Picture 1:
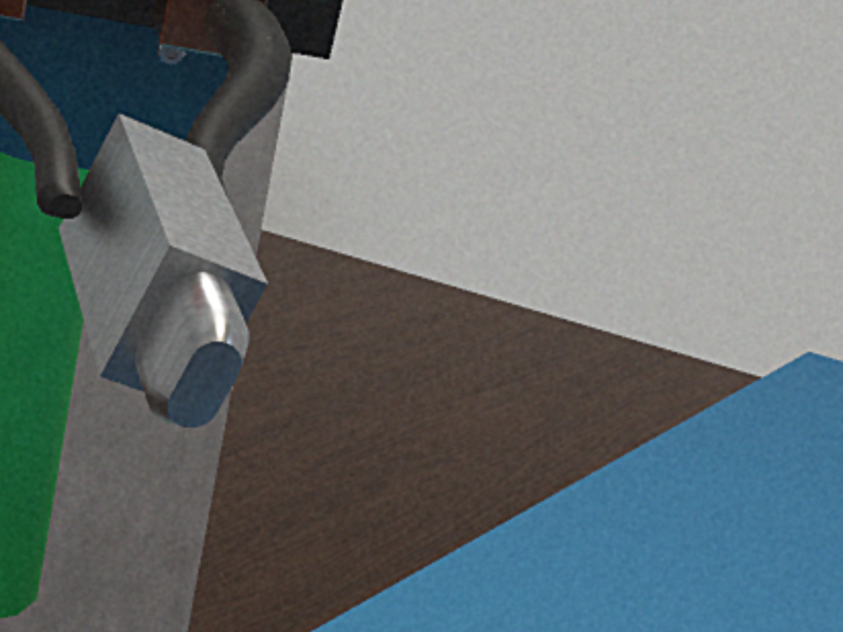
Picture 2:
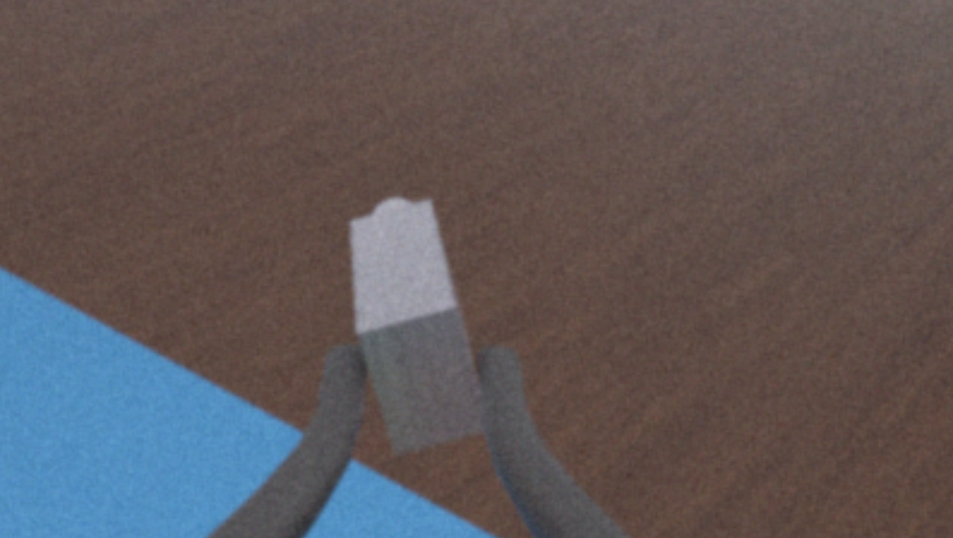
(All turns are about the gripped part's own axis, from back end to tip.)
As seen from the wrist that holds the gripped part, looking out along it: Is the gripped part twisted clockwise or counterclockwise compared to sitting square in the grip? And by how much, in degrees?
Counterclockwise, 15.5 degrees

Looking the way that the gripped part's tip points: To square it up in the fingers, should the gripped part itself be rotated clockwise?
Yes

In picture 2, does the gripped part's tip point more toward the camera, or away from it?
Away

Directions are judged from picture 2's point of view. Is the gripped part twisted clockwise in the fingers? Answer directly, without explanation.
No

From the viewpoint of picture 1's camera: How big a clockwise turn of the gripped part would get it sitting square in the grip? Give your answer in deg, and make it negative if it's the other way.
-15.5
